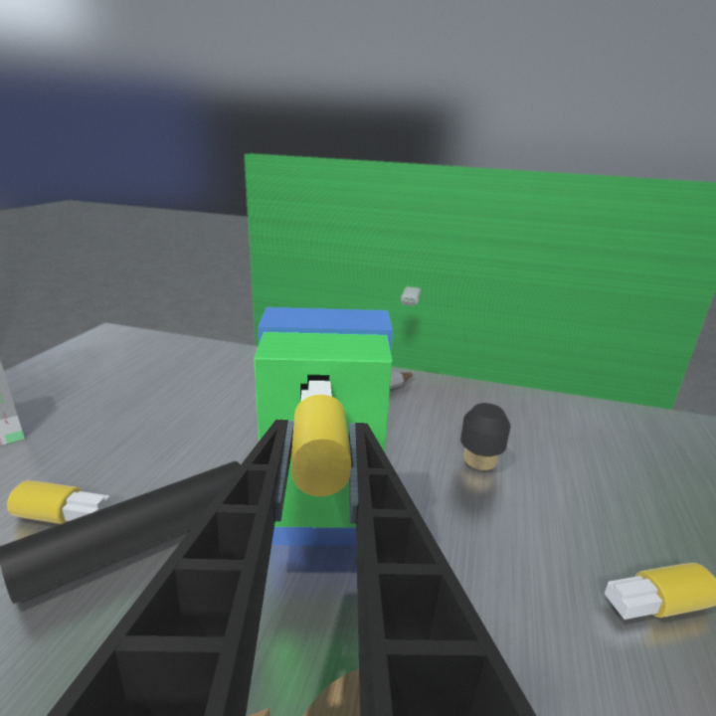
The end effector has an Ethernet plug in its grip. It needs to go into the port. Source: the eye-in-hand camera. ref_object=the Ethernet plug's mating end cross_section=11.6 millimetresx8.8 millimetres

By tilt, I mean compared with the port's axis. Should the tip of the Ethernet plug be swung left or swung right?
It should be swung right.
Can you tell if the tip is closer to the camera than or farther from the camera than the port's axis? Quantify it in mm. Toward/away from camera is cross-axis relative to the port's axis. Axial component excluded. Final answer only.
Farther, 0.7 mm
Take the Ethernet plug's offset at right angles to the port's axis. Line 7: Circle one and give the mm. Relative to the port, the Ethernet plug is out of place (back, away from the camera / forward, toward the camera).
Back, away from the camera, 0.7 mm
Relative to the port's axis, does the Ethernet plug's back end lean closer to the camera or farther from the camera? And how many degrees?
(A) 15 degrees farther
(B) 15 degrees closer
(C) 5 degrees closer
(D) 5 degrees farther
C
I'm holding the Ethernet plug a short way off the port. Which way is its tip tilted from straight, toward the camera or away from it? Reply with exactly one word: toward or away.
away
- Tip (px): (319, 397)
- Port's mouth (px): (318, 391)
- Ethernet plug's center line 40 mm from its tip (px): (321, 468)
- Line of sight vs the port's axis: 29 degrees
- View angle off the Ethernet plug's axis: 25 degrees
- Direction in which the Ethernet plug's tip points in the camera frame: [-0.09, -0.36, 0.93]
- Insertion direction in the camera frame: [-0.03, -0.43, 0.90]
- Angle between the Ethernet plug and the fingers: 6 degrees
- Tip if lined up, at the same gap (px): (318, 395)
